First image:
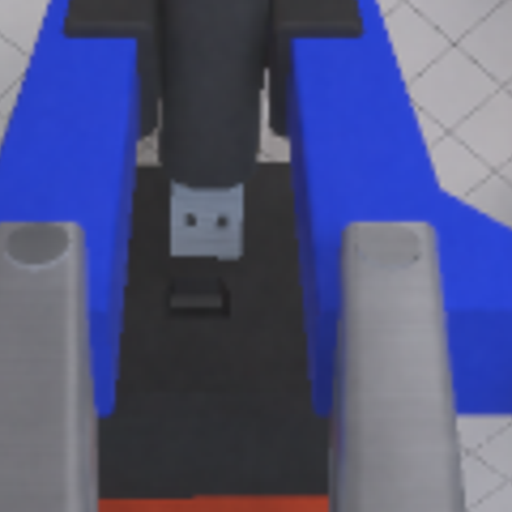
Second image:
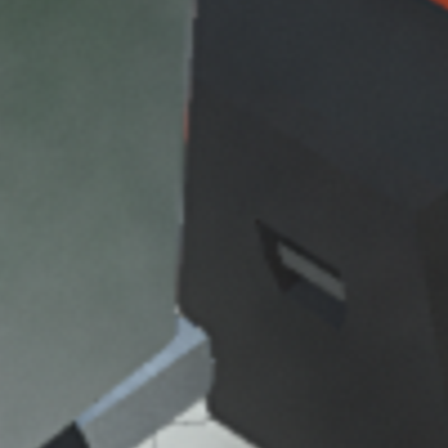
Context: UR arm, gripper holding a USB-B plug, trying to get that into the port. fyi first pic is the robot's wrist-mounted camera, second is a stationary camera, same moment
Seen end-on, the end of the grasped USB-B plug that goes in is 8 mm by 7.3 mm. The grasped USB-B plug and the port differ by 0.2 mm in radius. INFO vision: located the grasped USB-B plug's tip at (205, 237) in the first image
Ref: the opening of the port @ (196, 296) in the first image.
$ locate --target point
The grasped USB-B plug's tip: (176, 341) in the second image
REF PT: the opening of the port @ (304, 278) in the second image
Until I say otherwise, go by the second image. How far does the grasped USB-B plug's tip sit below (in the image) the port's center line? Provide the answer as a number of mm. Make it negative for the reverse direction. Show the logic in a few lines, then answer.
Tip at (176, 341), port at (304, 278)
Gap along the axis ≈ 11.3 mm
Pushed straight in, it lands at (288, 248)
Its miss has a component of 34.0 px up in the image
Scale that way ≈ 13.89 px/mm
Offset = 34.0 / 13.89 = 2.4 mm
=> -2.4
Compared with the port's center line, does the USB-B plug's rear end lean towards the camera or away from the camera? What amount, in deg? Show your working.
If it were straight, the USB-B plug would be seen about 69° from end-on
It's seen about 66° from end-on
Its rear end leans 69 - 66 = 3° towards the camera, so its tip points away from the camera
=> towards, 3 degrees
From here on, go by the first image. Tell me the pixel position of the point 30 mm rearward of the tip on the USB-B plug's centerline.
(213, 21)
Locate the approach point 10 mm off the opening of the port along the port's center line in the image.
(196, 232)
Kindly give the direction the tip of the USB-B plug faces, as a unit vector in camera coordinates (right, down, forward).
[-0.03, 0.84, 0.54]
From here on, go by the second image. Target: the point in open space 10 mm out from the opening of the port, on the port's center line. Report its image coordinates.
(207, 360)
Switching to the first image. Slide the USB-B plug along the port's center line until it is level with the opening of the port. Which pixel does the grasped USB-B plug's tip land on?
(205, 311)
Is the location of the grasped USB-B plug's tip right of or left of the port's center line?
right
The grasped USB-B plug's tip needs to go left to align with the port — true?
yes
